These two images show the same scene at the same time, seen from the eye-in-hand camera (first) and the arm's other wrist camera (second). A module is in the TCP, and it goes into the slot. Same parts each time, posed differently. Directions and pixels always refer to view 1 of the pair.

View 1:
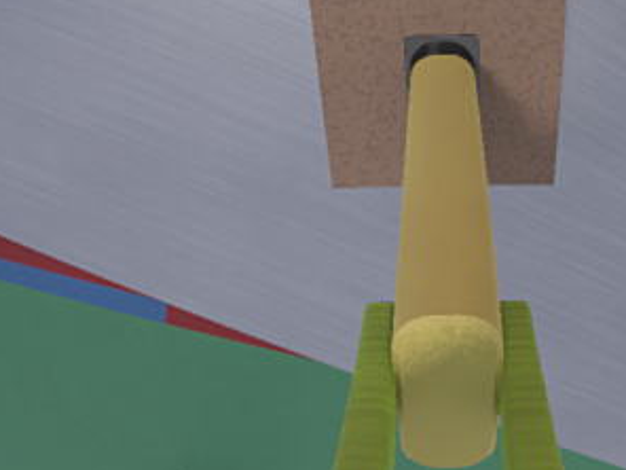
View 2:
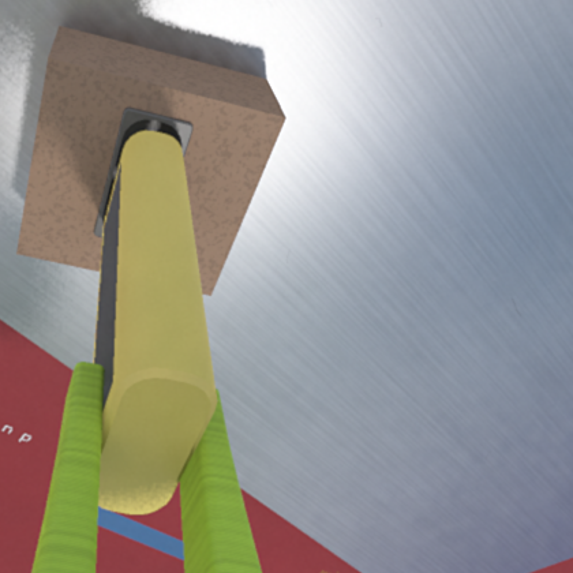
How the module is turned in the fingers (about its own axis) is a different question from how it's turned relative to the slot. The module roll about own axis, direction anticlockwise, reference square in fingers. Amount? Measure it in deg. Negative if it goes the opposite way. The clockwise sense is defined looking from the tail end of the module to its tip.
0
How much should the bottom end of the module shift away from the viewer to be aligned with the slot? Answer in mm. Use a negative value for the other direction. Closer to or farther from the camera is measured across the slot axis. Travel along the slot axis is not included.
-0.3
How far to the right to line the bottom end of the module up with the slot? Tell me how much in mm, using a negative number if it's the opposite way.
0.0

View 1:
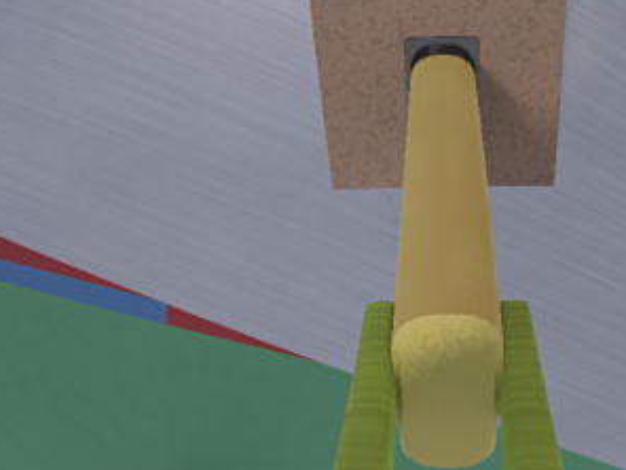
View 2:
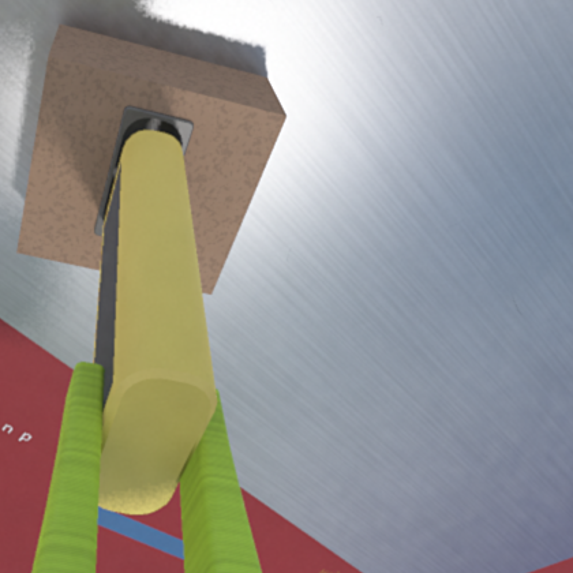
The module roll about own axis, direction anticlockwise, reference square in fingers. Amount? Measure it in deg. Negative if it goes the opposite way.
0
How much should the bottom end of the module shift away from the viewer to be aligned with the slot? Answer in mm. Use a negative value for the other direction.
0.0
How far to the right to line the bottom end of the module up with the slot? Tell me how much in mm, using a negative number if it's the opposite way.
0.0

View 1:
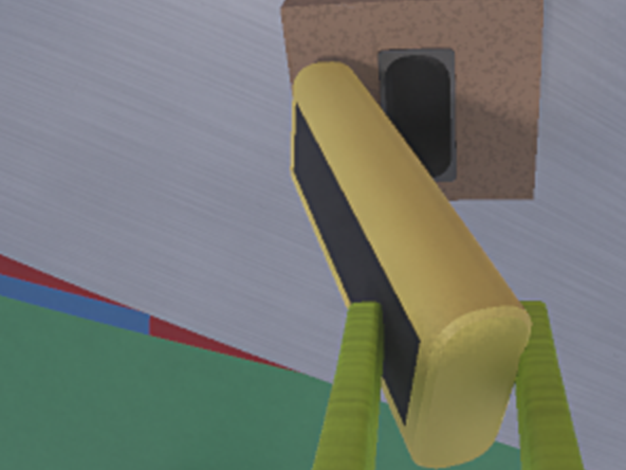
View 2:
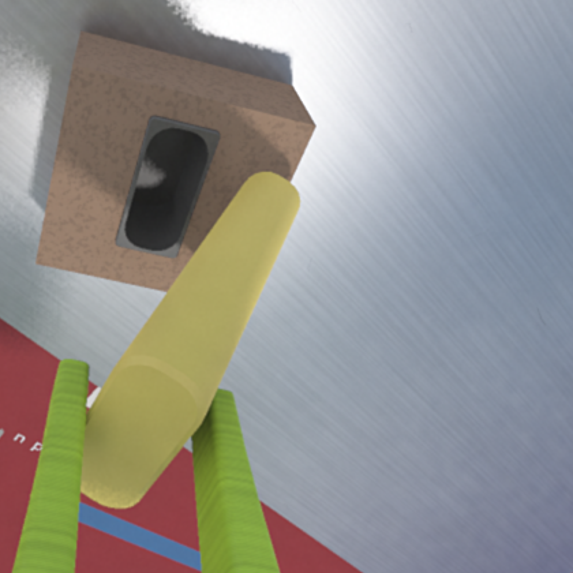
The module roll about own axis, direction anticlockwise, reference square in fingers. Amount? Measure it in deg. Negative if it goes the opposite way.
-10
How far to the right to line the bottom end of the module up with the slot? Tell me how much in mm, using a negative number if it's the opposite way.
25.2

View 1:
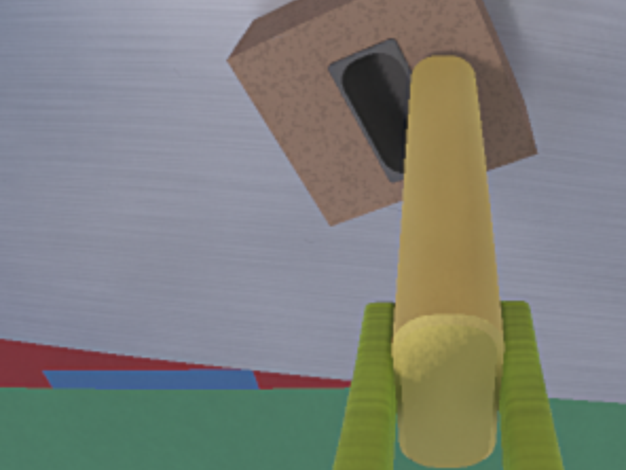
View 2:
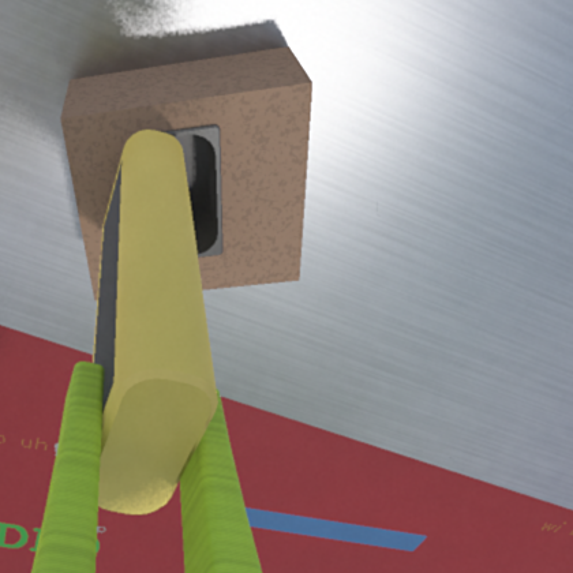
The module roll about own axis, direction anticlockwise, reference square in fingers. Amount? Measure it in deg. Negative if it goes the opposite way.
-1
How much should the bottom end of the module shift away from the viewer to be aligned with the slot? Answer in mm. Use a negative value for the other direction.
1.2
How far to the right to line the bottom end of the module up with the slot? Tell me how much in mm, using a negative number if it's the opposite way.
-13.8
